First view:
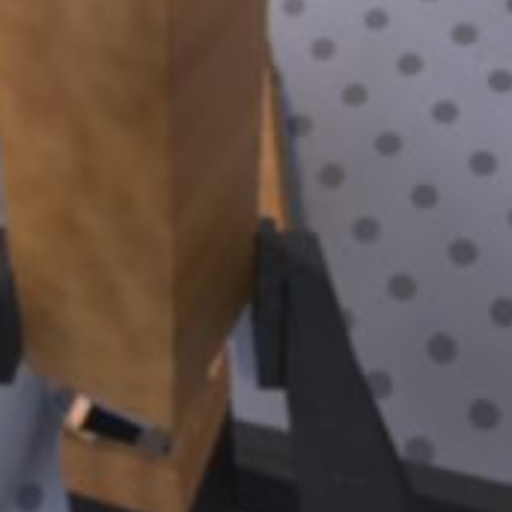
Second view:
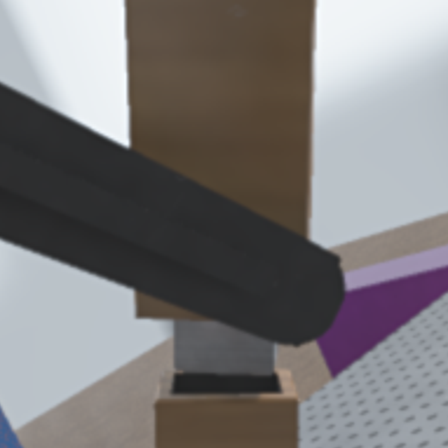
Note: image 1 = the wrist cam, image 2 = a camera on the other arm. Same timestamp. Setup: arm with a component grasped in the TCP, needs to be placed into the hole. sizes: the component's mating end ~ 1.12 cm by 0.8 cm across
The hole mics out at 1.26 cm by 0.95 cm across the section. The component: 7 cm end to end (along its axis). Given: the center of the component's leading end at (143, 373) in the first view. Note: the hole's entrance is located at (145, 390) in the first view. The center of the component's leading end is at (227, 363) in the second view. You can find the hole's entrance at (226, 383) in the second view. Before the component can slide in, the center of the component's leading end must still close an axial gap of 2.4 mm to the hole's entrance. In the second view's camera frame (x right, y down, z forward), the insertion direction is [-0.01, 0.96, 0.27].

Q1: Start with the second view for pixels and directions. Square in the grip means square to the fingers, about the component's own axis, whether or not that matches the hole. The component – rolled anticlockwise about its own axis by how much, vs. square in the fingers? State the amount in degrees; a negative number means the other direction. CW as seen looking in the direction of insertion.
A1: -26

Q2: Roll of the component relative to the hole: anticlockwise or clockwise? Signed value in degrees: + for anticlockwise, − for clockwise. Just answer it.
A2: -7

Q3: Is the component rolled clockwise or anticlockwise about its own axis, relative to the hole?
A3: clockwise

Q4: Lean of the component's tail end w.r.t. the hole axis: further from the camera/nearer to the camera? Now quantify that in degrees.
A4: 3 degrees nearer

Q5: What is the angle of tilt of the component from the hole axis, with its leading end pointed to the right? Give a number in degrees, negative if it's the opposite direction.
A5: 0
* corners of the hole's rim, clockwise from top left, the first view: (124, 331), (209, 352), (167, 456), (76, 429)
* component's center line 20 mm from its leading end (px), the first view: (138, 232)
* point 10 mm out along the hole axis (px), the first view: (136, 323)
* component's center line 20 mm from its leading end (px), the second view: (227, 187)
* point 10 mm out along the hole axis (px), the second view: (225, 298)
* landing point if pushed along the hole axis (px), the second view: (227, 383)
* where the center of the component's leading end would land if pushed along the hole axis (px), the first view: (145, 388)
